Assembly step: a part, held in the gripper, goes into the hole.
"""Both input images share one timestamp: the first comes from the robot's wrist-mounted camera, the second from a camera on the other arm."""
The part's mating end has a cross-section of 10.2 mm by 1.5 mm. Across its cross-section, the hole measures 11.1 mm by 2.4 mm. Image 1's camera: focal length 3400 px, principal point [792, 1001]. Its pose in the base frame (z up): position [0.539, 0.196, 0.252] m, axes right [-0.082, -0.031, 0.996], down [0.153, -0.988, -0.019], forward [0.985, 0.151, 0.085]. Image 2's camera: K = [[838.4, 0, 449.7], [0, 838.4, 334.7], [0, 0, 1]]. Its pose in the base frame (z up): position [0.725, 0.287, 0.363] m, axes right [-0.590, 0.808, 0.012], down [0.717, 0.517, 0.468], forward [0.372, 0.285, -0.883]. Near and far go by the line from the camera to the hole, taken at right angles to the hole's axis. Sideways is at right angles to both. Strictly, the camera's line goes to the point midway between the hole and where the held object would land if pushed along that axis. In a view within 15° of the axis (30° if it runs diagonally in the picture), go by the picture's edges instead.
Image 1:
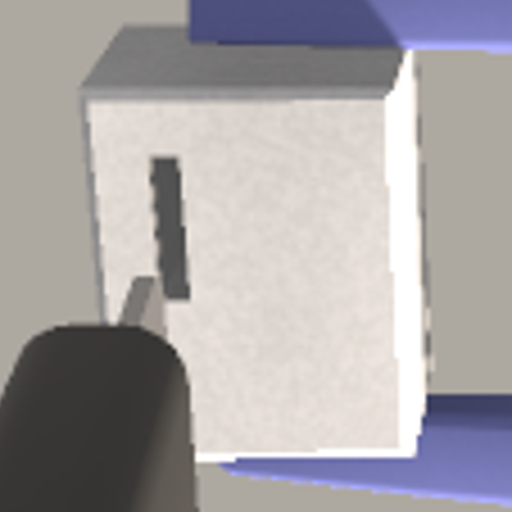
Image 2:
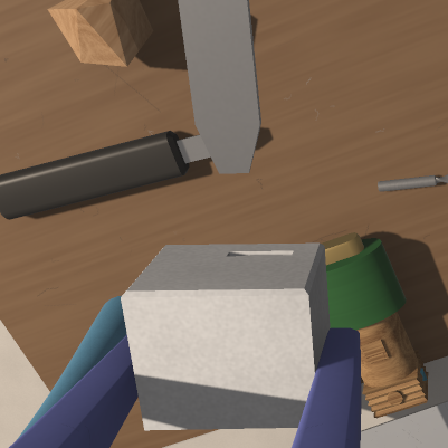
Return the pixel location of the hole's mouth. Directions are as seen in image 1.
[168, 229]

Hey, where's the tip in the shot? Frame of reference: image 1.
[160, 316]

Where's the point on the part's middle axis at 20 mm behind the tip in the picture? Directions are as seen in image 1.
[133, 400]

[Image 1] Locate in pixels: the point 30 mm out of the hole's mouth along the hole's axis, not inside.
[110, 343]

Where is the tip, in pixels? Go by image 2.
[234, 172]

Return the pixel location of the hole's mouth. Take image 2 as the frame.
[260, 253]

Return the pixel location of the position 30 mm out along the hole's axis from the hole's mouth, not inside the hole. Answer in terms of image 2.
[241, 72]

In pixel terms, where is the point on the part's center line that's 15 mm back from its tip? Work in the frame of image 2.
[223, 78]

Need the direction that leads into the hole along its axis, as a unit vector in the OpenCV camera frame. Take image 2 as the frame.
[0.00, 0.91, 0.42]

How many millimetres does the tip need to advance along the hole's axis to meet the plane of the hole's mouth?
14 mm

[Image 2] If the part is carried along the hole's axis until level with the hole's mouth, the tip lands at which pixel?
[243, 255]

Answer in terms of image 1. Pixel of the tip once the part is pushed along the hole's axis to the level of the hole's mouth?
[185, 263]

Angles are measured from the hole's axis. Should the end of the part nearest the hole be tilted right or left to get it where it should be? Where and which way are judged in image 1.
right

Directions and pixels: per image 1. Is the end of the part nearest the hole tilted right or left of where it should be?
left

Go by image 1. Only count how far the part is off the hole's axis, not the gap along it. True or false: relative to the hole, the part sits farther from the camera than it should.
True

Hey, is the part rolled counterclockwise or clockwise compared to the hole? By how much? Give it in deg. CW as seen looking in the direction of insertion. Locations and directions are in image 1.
1° clockwise

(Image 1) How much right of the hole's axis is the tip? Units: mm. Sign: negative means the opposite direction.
2

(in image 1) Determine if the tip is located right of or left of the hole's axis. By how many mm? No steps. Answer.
2 mm right

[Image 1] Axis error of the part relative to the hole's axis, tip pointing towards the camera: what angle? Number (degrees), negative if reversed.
-1

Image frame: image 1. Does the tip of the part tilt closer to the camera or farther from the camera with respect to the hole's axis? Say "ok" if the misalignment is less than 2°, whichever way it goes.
ok

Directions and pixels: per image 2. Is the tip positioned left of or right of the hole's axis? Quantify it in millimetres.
3 mm left

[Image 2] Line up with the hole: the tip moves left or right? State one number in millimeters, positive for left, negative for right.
-3
